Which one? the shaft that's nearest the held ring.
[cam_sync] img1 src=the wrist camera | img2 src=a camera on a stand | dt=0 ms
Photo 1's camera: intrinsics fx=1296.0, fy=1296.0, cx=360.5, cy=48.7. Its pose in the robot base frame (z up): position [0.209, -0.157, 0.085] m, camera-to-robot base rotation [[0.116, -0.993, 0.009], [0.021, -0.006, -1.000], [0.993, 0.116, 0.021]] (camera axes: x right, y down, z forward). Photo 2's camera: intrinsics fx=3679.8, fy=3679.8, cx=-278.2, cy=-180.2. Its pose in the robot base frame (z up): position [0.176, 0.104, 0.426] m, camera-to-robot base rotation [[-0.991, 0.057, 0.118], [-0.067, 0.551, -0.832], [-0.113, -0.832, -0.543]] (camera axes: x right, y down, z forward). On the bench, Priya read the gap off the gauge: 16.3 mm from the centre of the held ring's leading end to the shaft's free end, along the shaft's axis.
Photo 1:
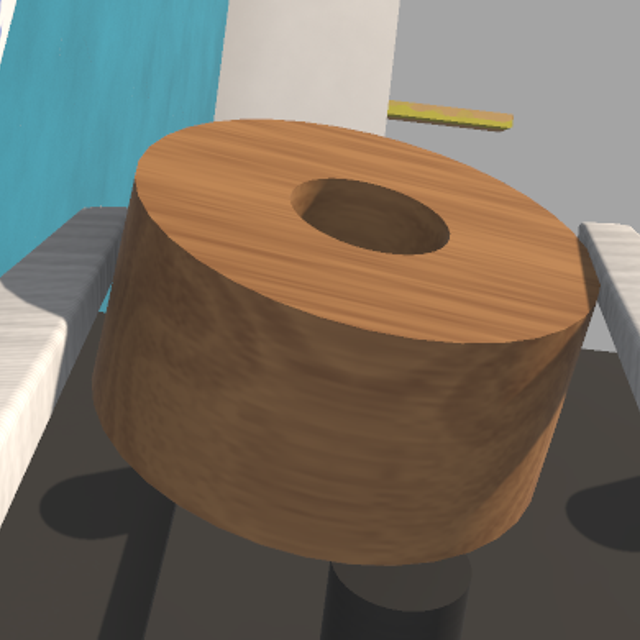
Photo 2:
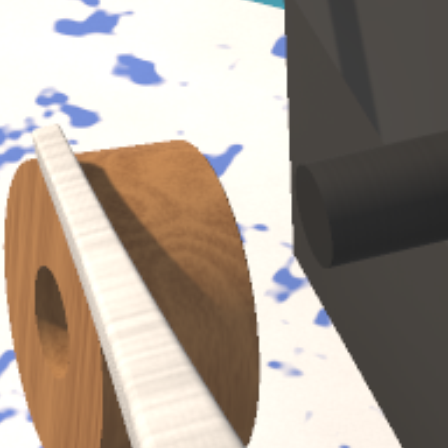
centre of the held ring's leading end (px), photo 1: (317, 411)
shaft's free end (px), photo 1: (401, 562)
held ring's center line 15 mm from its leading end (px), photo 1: (353, 278)
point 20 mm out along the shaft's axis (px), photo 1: (426, 390)
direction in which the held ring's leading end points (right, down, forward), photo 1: [-0.24, 0.93, 0.28]
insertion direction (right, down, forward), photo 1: [-0.12, 0.95, 0.27]
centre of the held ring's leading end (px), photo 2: (203, 301)
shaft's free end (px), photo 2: (313, 216)
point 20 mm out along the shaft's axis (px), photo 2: (173, 249)
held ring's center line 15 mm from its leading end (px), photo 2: (99, 315)
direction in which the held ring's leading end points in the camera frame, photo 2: [0.97, -0.11, 0.19]
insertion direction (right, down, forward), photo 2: [0.97, -0.21, 0.12]
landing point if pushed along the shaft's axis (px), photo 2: (315, 274)
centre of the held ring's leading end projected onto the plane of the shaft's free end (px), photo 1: (300, 550)

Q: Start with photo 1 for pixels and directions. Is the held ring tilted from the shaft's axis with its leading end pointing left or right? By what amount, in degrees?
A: 7 degrees left

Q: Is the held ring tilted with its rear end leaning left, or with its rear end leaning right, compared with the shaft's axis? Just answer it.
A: right
